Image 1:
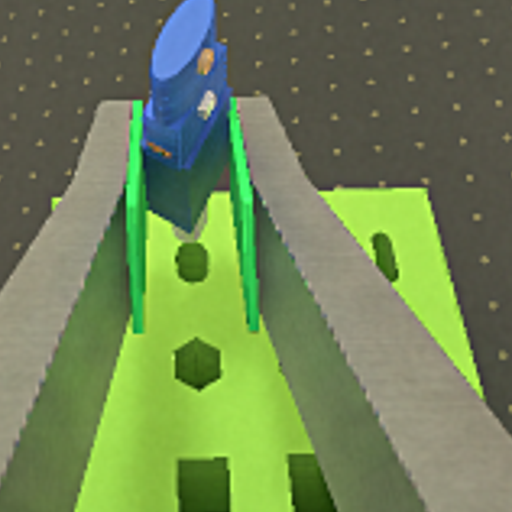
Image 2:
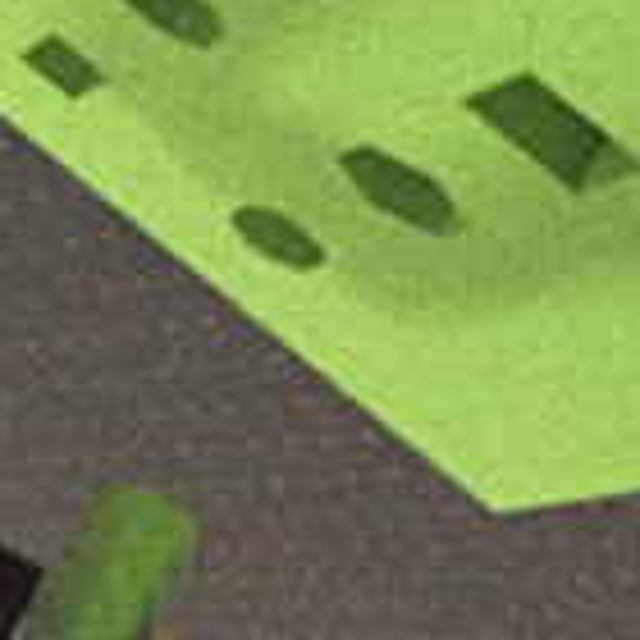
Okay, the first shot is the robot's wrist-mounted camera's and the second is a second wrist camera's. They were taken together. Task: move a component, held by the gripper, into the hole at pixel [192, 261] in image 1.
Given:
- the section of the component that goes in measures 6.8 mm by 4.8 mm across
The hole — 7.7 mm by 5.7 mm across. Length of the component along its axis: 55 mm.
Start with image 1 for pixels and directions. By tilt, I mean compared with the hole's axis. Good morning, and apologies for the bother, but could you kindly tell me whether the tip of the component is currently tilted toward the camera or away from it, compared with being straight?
Away

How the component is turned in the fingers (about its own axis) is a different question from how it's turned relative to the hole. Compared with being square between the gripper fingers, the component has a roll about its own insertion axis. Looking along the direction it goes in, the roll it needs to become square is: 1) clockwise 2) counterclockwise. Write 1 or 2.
2

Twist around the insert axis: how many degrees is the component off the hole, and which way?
30°, clockwise

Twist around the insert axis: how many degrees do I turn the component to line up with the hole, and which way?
30°, counterclockwise

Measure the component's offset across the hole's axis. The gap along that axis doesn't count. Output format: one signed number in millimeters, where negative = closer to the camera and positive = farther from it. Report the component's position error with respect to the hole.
-7.9
